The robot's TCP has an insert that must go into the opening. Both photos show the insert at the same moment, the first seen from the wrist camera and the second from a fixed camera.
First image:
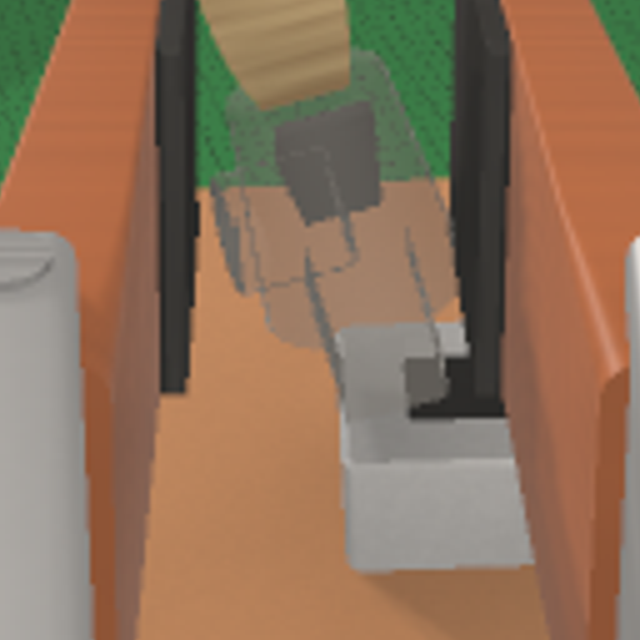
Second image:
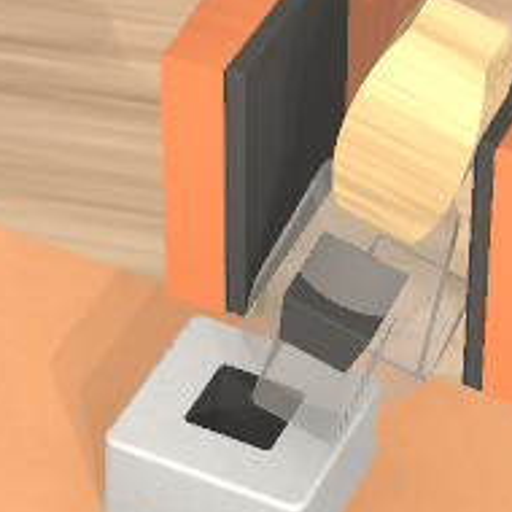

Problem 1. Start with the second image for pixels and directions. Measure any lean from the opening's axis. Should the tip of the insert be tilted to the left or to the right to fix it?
The tip should be tilted to the right.
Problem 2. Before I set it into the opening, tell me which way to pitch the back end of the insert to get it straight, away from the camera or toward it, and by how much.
Away from the camera by 9°
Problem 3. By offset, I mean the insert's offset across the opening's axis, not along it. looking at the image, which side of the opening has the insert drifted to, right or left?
right
